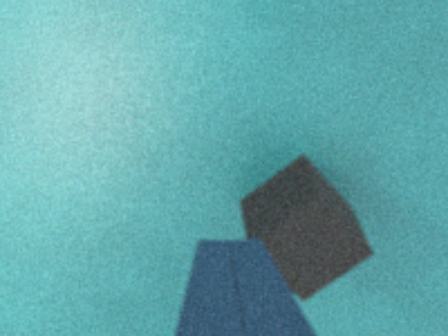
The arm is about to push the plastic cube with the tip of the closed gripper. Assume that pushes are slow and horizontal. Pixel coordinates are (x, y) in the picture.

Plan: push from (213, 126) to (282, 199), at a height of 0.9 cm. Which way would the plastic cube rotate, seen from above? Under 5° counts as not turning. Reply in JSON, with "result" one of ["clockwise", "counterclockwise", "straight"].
{"result": "straight"}
